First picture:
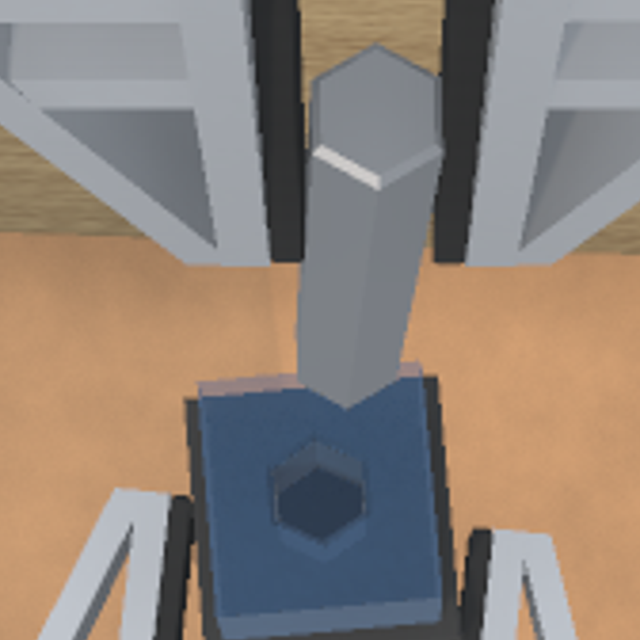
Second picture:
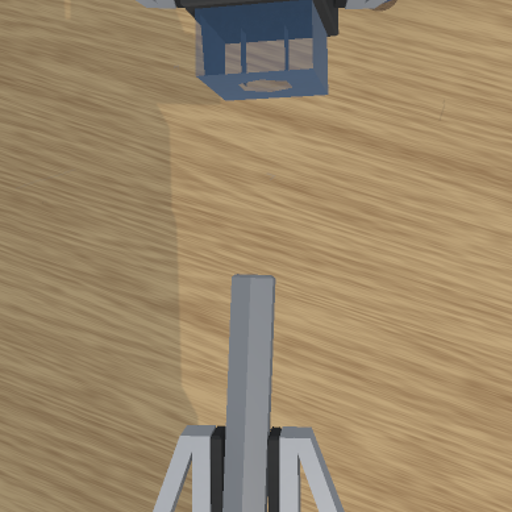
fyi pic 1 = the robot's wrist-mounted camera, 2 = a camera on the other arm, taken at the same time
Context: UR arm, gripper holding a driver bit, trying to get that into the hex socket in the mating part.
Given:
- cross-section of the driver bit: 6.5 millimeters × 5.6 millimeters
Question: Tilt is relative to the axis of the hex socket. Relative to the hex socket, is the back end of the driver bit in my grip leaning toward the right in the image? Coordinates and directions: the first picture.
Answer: Yes
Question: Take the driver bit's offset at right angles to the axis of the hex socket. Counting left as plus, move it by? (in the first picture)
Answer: 2.1 mm
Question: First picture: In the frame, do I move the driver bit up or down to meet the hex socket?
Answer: down
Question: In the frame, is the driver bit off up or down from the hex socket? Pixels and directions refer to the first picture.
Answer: up
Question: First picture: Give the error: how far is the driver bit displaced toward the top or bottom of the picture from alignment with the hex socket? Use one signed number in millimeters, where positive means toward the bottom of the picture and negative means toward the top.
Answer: -1.6 mm
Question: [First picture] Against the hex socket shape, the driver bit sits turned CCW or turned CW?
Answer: CW
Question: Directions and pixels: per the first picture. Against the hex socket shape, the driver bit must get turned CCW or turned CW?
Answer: CCW
